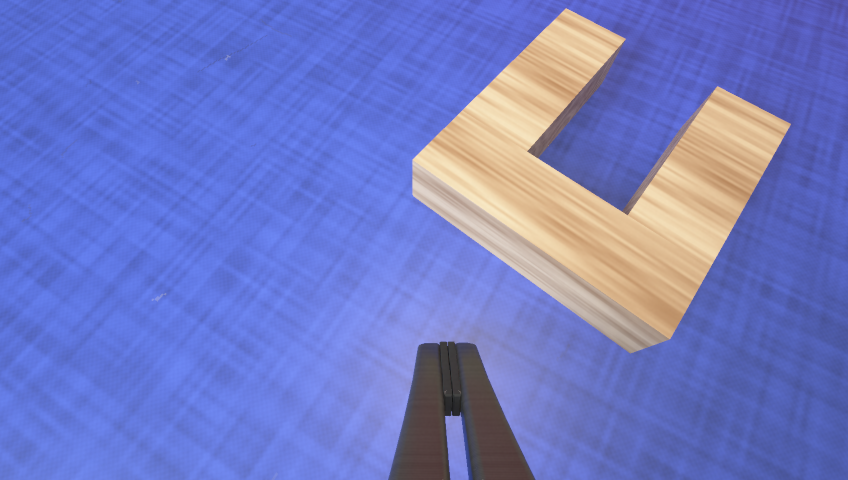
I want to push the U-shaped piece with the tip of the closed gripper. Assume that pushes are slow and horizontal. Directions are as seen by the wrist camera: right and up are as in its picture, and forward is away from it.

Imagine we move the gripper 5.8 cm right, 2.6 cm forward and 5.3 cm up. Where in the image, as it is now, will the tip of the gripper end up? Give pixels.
(592, 195)

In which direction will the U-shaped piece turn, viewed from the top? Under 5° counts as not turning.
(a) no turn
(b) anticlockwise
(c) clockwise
b
